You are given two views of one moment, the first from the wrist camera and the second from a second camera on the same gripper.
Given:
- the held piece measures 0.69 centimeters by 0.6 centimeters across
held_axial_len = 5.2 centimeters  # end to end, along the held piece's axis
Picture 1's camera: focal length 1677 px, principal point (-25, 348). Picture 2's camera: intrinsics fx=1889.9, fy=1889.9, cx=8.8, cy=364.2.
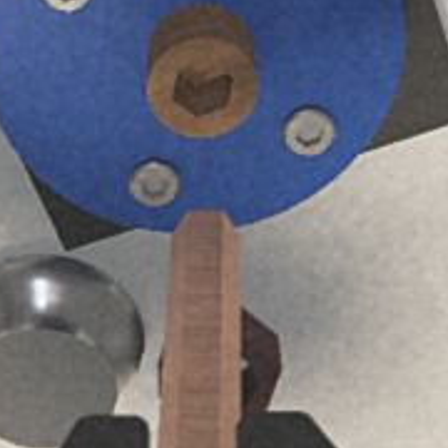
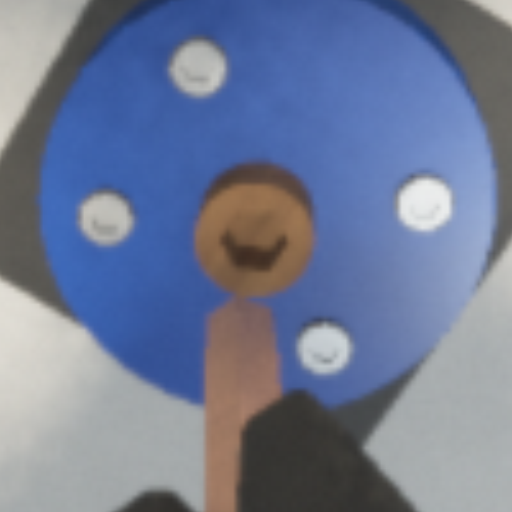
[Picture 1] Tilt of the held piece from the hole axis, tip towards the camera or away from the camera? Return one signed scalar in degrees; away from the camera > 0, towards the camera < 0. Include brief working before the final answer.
Tip at (205, 234)
30 mm back along its center line: (199, 411)
If it were straight, that would be at (215, 419)
The difference has a component of 8.4 px towards the camera
At about 9.05 px/mm, that's 8.4 / 9.05 = 0.9 mm
Its tail end leans asin(0.9 / 30) = 2° that way, so its tip points away from the camera
Answer: 2
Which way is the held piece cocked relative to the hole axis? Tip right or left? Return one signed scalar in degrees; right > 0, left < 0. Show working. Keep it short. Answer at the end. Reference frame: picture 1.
Tip at (205, 234)
30 mm back along its center line: (199, 411)
If it were straight, that would be at (215, 419)
The difference has a component of 15.1 px left
At about 11.64 px/mm, that's 15.1 / 11.64 = 1.3 mm
Its tail end leans asin(1.3 / 30) = 2° that way, so its tip points right
Answer: 2
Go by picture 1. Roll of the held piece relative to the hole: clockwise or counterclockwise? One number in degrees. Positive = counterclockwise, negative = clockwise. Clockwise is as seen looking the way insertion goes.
-20
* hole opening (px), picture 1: (202, 88)
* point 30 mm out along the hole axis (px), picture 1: (210, 227)
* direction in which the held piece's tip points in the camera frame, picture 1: [0.13, -0.57, 0.81]
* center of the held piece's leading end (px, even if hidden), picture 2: (241, 328)
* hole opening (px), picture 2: (253, 241)
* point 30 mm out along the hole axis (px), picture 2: (242, 337)
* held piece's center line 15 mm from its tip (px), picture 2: (243, 387)
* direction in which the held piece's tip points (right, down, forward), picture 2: [0.10, -0.35, 0.93]
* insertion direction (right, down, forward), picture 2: [0.15, -0.36, 0.92]
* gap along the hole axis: 30.1 mm
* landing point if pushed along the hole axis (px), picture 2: (253, 233)
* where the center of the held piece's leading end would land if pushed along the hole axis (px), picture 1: (197, 94)
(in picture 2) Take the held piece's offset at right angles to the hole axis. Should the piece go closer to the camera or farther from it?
Farther
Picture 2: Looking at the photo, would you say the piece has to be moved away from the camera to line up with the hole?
Yes
